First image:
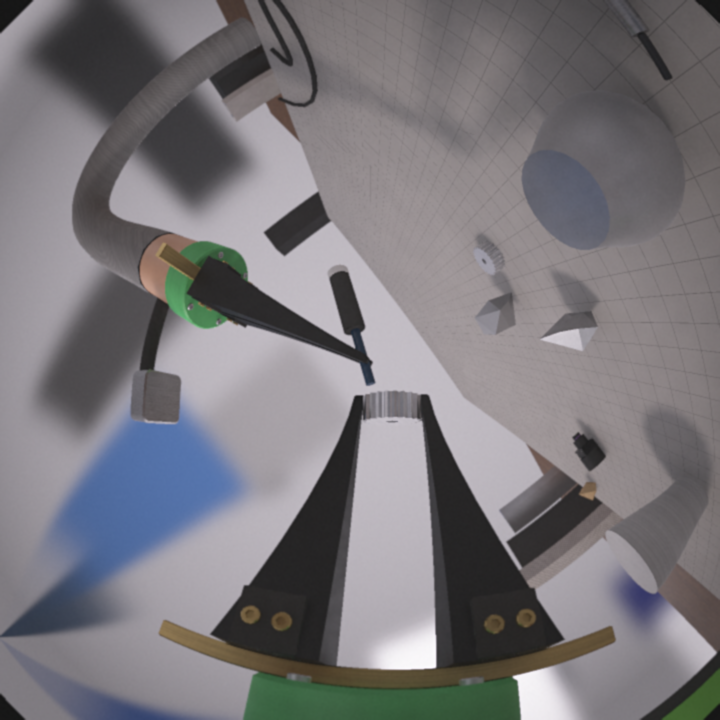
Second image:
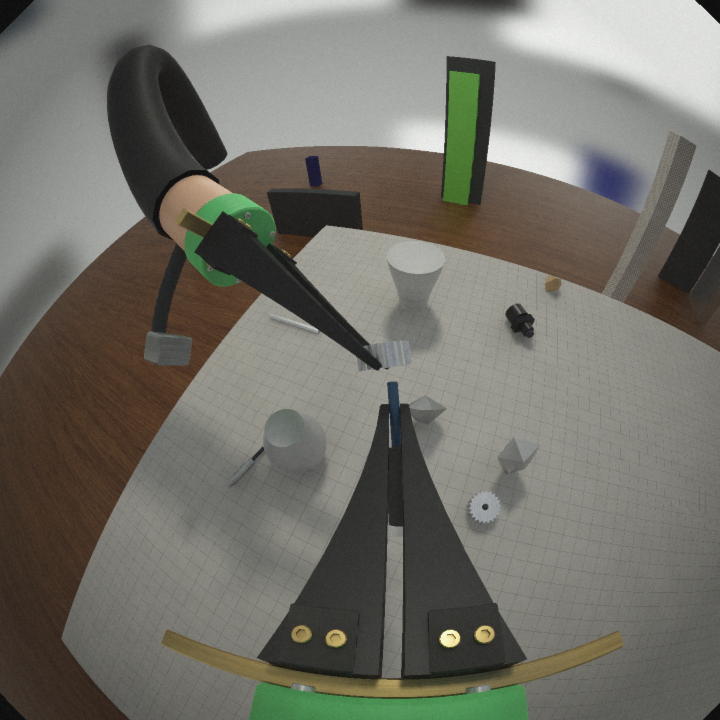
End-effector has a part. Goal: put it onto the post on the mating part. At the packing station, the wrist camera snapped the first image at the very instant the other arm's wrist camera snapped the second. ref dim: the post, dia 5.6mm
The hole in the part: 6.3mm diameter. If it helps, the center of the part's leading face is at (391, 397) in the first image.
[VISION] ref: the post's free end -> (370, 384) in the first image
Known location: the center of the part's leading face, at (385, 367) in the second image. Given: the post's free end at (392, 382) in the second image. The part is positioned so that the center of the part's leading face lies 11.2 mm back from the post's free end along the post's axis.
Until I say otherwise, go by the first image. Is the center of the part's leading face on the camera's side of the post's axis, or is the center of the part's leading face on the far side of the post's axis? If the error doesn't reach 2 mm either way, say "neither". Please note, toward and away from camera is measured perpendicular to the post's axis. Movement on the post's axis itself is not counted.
camera's side
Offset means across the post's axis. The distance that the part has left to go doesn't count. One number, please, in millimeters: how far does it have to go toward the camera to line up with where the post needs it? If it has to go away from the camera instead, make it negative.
-4.3 mm
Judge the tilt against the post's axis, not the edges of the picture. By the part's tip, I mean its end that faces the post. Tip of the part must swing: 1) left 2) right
1
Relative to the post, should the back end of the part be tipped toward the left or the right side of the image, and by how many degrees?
Toward the right side, 16 degrees
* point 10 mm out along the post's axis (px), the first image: (375, 401)
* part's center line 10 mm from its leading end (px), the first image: (392, 416)
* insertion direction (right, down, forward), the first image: [-0.27, -0.91, 0.32]
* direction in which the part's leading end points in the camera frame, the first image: [0.02, -0.95, 0.32]
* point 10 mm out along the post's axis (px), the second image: (390, 364)
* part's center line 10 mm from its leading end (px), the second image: (382, 350)
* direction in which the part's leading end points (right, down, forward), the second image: [0.14, 0.99, -0.04]
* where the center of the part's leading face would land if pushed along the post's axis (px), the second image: (386, 387)
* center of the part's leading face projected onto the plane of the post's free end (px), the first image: (385, 377)
